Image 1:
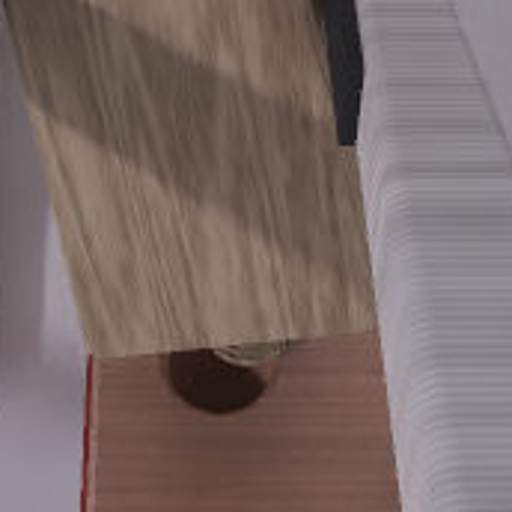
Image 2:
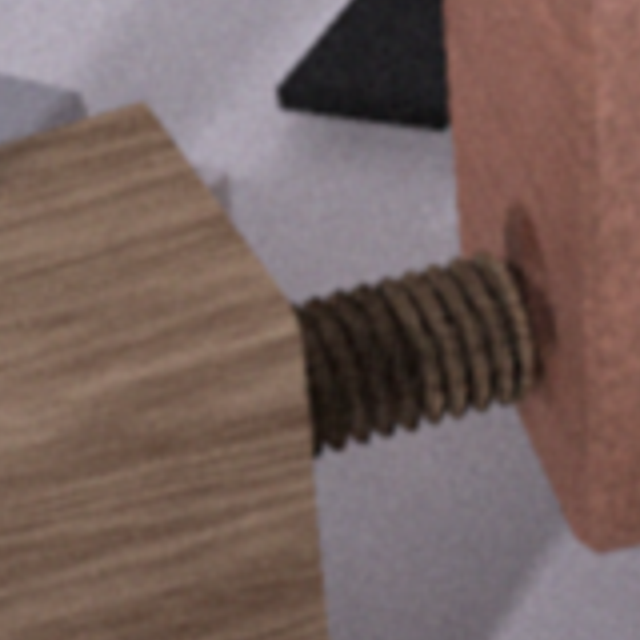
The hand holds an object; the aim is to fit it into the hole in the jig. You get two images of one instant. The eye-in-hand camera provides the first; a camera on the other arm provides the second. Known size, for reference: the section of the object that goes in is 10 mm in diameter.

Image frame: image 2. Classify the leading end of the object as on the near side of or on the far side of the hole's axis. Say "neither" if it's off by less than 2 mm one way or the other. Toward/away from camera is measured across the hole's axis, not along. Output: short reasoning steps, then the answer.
Image 2: tip at (505, 325), hole at (531, 302)
Image 1: tip at (250, 328), hole at (219, 362)
Let g be the gap along the axis, d the offset away from image 2's camera, and s the offset downward in image 2
s ≈ 1.1 mm
In image 2 it looks 1.8 mm out along the axis: 0.98 g + 0.19 d = 1.8
In image 1 it looks 3.2 mm across the axis (right is positive): 0.79 d - 0.61 s = 3.2
Solving: g = 0.9 mm, d = 4.9 mm
So: Far side
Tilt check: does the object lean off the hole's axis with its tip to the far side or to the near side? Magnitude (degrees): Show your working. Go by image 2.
If it were straight, the object would be seen about 79° from end-on
It's seen about 71° from end-on
Its tail end leans 79 - 71 = 8° to the near side, so its tip points to the far side
So: Far side, 8°
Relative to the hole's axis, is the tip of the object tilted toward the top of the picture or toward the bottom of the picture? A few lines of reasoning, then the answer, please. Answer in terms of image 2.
Tip at (505, 325)
30 mm back along its center line: (49, 450)
If it were straight, that would be at (33, 410)
The difference has a component of 40.9 px toward the bottom of the picture
At about 16.46 px/mm, that's 40.9 / 16.46 = 2.5 mm
Its tail end leans asin(2.5 / 30) = 5° that way, so its tip points toward the top of the picture
So: Up
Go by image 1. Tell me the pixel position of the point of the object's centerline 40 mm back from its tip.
(196, 75)
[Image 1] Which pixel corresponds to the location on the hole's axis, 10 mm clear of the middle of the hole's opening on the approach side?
(222, 305)
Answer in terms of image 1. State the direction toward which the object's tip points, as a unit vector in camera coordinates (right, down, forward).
[0.15, 0.77, 0.62]
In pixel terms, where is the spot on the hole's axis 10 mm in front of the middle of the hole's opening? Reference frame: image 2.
(371, 331)
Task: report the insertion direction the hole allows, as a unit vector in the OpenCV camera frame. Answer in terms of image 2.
[0.98, -0.19, 0.12]
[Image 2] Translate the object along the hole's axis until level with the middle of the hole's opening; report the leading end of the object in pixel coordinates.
(519, 322)
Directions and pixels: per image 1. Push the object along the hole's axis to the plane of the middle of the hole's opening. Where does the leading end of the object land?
(250, 333)
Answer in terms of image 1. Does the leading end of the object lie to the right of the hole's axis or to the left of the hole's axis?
Right
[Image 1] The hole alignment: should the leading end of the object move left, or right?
Left
